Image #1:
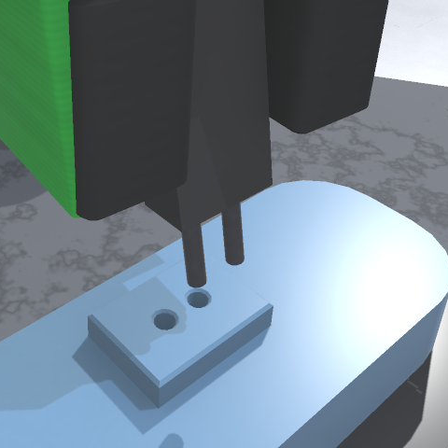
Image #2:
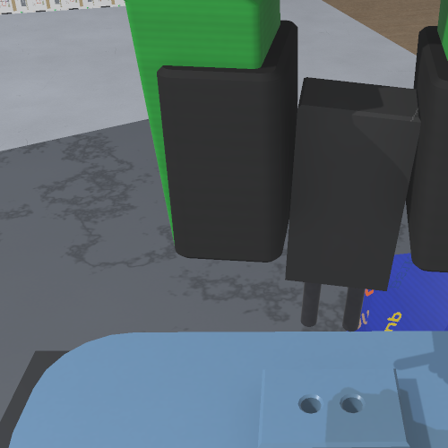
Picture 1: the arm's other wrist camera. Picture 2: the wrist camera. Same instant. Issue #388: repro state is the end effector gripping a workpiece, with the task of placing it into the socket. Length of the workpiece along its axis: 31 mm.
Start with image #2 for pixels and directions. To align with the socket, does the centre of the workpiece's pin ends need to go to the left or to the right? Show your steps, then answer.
Bottom at (329, 323), socket at (331, 403)
Gap along the axis ≈ 8.9 mm
Pushed straight in, it lands at (327, 376)
Its miss has a component of 5.3 px to the left
Scale that way ≈ 8.0 px/mm
Offset = 5.3 / 8.0 = 0.7 mm
Answer: right
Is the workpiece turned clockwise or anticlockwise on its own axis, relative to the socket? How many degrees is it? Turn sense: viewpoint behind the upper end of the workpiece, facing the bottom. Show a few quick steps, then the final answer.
Across its bottom, its midline runs from (300, 319) to (358, 326)
Matched to the socket, that would run from (300, 321) to (358, 324)
So it's rolled about 6° clockwise
Answer: 6° clockwise
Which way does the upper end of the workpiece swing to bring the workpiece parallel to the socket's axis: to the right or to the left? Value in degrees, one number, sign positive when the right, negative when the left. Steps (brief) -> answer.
Bottom at (329, 323)
30 mm back along its center line: (359, 105)
If it were straight, that would be at (338, 87)
The difference has a component of 21.4 px to the right
At about 10.41 px/mm, that's 21.4 / 10.41 = 2.1 mm
Its upper end leans asin(2.1 / 30) = 4° that way, so its bottom points to the left
Answer: -4
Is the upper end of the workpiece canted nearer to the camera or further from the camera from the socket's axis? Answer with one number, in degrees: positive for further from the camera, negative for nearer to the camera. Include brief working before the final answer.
If it were straight, the workpiece would be seen about 50° from end-on
It's seen about 42° from end-on
Its upper end leans 50 - 42 = 8° nearer to the camera, so its bottom points further from the camera
Answer: -8
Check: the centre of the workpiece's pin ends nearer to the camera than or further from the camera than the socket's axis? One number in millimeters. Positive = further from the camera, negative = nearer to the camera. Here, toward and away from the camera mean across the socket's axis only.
4.4
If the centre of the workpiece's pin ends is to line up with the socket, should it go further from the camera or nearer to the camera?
nearer
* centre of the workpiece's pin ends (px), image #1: (216, 270)
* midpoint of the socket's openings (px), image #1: (181, 308)
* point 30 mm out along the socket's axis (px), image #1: (193, 75)
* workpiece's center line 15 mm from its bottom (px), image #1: (204, 145)
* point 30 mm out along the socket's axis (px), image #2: (341, 188)
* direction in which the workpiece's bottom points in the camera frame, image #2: [-0.08, 0.79, 0.60]
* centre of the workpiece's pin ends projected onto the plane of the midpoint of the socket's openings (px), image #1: (211, 330)
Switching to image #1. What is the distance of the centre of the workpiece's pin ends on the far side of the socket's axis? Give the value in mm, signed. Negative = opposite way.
-2.8
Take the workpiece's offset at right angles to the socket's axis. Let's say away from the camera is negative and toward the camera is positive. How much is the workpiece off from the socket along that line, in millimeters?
+2.8 mm
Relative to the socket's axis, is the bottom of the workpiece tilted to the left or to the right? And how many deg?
8° right
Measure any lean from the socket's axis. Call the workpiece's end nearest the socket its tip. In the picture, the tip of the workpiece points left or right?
right
